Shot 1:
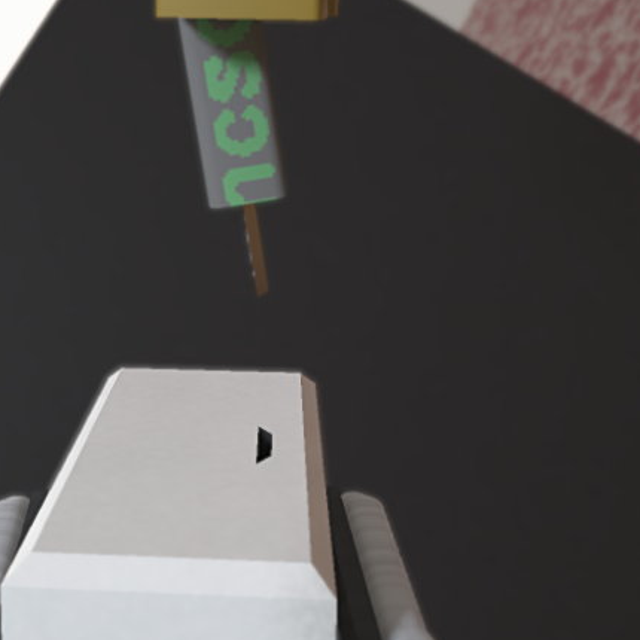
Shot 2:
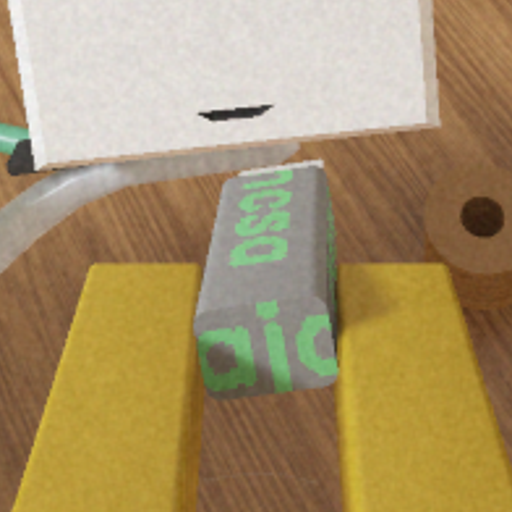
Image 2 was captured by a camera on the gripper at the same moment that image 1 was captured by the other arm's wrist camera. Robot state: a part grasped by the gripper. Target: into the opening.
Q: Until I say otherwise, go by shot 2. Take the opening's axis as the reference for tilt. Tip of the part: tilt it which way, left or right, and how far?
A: 4.4° to the left
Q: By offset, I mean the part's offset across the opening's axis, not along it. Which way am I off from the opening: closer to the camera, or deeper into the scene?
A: Closer to the camera.
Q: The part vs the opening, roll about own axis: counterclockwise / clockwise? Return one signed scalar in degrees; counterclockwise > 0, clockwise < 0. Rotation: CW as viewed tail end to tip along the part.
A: 4.5
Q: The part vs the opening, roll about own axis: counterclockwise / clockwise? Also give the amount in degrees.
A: Counterclockwise, 4.5°
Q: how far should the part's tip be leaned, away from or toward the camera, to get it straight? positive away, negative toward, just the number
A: -9.2°
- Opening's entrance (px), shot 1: [264, 444]
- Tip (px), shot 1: [260, 284]
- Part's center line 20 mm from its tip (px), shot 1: [220, 31]
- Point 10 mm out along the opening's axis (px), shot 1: [266, 318]
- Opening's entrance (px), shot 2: [235, 113]
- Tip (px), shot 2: [282, 170]
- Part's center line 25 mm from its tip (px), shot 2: [268, 320]
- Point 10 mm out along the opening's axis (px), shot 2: [237, 169]
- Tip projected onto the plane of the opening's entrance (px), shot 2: [275, 104]
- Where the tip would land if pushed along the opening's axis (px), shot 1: [258, 426]
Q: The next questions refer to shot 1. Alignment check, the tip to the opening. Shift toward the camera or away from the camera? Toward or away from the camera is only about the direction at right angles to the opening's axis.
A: Toward
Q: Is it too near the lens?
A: No
